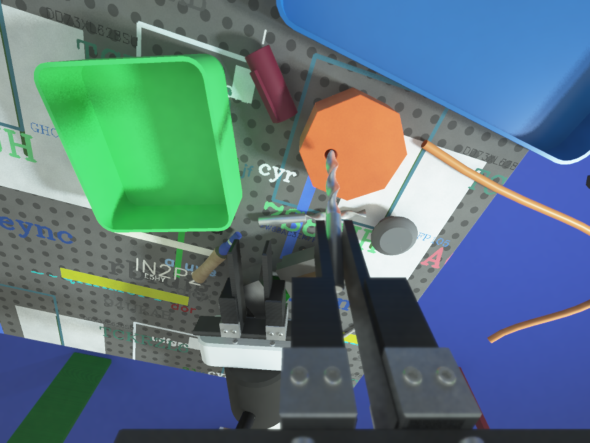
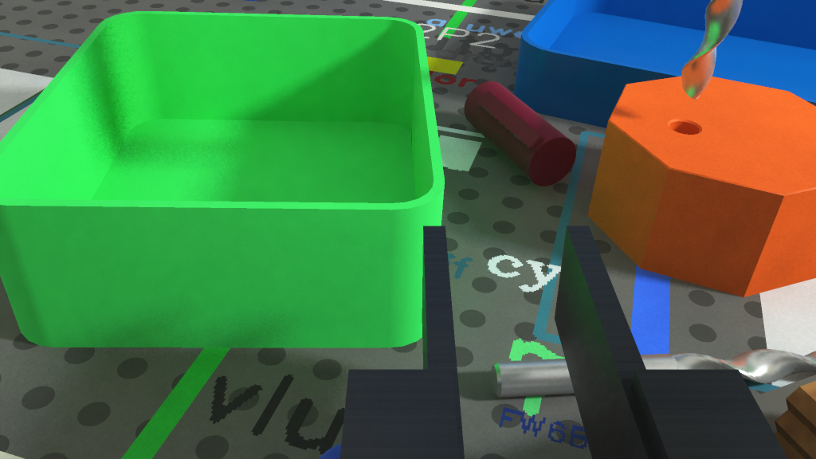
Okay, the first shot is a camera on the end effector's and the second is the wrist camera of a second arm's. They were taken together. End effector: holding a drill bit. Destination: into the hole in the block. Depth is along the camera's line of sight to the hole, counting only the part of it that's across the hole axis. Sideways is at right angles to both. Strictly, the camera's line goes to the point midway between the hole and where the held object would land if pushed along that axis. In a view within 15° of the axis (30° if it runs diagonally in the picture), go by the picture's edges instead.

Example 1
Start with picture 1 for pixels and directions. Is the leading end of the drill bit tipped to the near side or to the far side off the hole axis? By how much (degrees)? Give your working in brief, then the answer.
If it were straight, the drill bit would be seen about 19° from end-on
It's seen about 37° from end-on
Its back end leans 37 - 19 = 18° to the far side, so its leading end points to the near side
Final answer: 18 degrees to the near side

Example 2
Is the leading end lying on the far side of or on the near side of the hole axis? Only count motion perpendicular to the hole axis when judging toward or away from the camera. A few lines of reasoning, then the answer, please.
Picture 1: leading end at (331, 155), hole at (330, 155)
Picture 2: leading end at (690, 89), hole at (684, 126)
Let g be the gap along the axis, d the offset away from picture 1's camera, and s the offset to the right in picture 1
s ≈ 0.9 mm
In picture 1 it looks 0.1 mm out along the axis: 0.33 g + 0.94 d - 0.01 s = 0.1
In picture 2 it looks 10.4 mm out along the axis: 0.91 g - 0.33 d + 0.27 s = 10.4
Solving: g = 9.9 mm, d = -3.4 mm
Final answer: near side

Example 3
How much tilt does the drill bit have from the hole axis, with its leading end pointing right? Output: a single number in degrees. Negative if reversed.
7
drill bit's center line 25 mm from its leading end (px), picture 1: (332, 181)
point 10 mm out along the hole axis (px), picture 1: (331, 160)
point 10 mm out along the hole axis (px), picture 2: (694, 94)
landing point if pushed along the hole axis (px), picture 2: (681, 120)
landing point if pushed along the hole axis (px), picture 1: (330, 150)

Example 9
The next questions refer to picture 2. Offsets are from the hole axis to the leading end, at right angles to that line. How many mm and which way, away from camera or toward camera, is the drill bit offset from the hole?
3.2 mm away from the camera.

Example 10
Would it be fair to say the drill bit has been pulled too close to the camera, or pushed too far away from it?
pushed
